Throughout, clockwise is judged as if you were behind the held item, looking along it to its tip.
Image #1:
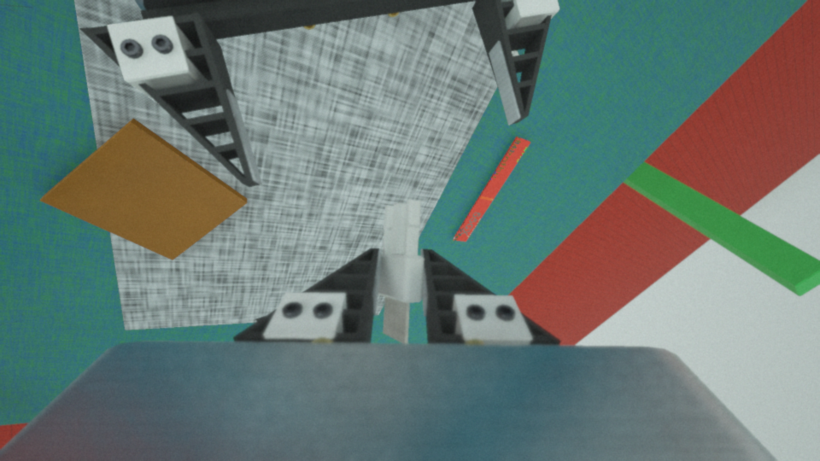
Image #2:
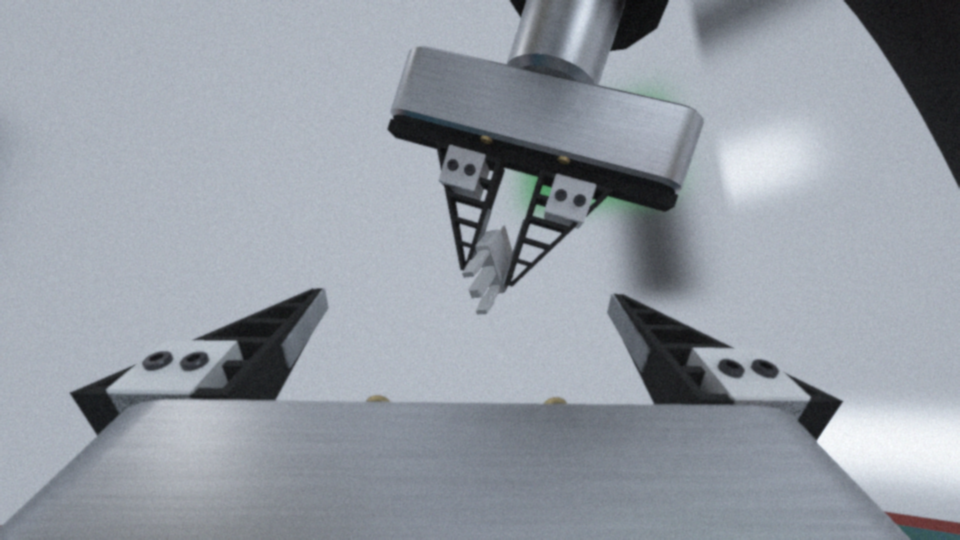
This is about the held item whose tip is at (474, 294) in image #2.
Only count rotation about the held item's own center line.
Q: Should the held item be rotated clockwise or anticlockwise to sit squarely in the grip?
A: anticlockwise
